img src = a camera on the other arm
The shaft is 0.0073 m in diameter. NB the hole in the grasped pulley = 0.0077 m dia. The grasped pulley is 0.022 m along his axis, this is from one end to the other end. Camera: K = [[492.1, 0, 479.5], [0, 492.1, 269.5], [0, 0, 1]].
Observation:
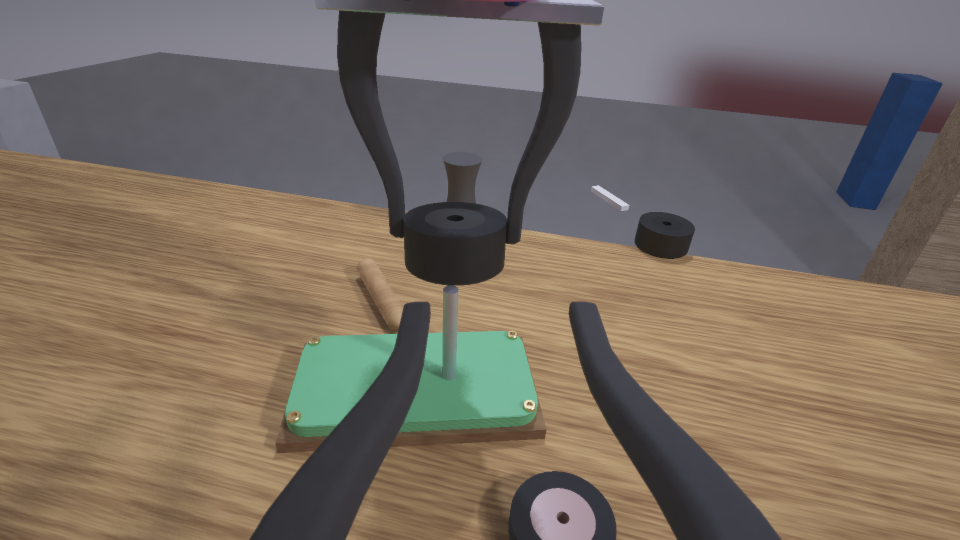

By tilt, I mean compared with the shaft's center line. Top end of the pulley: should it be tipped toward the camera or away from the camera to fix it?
toward

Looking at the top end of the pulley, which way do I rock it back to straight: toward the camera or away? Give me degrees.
Toward the camera, 6°

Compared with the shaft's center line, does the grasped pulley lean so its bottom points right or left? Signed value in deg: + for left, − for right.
-1
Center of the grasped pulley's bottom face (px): [454, 263]
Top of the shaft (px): [450, 289]
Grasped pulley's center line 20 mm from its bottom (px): [455, 221]
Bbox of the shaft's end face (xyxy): [443, 285, 458, 294]
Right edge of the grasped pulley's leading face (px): [504, 263]
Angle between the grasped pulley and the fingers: 6°
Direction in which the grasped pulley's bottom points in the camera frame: [-0.03, 0.90, 0.44]
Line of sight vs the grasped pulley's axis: 65°
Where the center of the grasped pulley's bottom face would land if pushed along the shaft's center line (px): [454, 290]
